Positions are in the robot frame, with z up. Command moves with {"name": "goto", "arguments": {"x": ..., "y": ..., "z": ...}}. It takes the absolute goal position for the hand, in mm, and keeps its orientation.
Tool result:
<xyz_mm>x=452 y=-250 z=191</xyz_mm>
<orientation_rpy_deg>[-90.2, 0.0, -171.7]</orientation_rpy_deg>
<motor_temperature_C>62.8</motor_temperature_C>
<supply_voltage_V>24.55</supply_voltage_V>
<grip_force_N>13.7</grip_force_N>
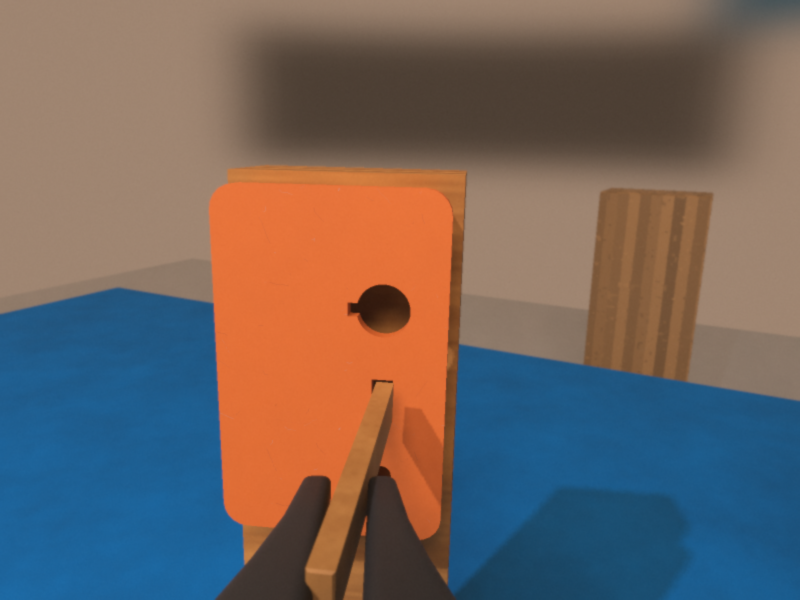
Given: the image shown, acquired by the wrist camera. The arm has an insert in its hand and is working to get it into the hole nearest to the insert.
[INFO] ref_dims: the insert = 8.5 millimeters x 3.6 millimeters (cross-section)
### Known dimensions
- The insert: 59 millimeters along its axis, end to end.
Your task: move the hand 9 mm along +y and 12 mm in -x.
{"name": "goto", "arguments": {"x": 440, "y": -241, "z": 191}}
